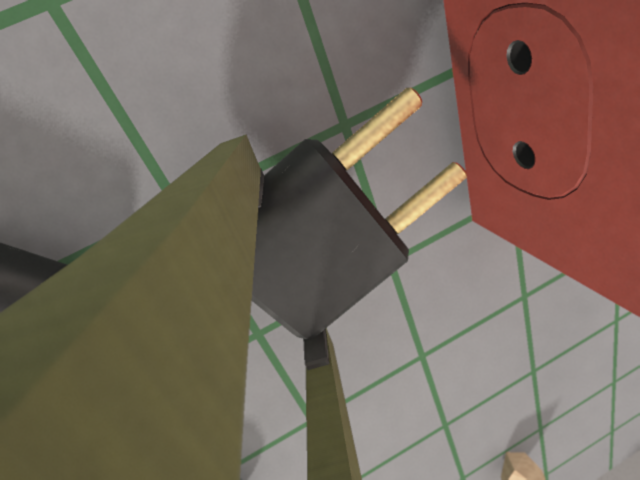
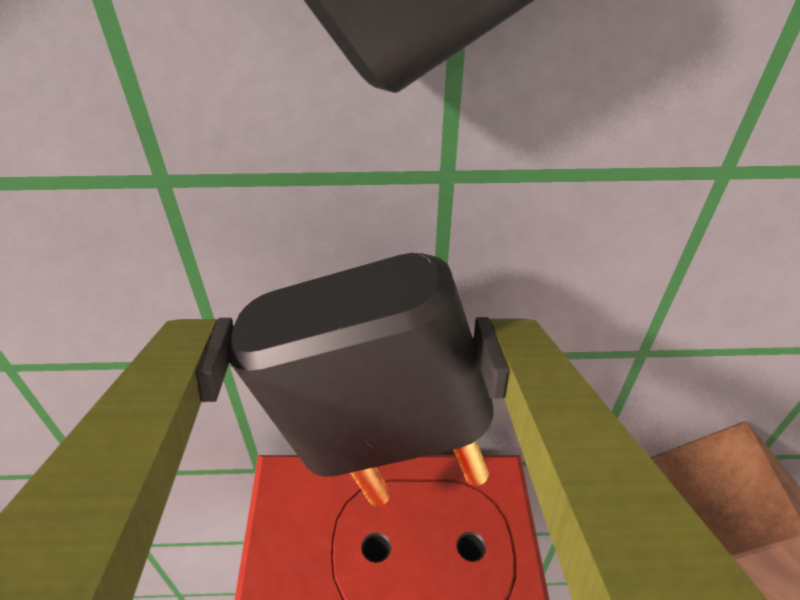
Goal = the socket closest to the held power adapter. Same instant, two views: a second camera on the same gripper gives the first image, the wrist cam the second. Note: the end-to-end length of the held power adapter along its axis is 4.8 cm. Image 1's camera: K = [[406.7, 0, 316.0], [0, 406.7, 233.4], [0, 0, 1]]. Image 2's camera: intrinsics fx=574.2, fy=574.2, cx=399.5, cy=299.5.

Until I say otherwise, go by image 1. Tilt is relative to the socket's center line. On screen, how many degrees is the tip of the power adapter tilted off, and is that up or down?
16°, up
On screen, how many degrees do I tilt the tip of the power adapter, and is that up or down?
16°, down
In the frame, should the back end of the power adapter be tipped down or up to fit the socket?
up
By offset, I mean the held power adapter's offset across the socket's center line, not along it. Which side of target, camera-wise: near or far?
Far.
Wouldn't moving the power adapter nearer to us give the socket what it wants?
Yes
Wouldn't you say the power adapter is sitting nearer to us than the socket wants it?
No
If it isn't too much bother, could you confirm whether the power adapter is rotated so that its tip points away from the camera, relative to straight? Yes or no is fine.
No
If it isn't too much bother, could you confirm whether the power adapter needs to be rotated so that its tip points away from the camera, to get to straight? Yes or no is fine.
Yes
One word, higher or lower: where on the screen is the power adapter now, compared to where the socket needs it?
higher
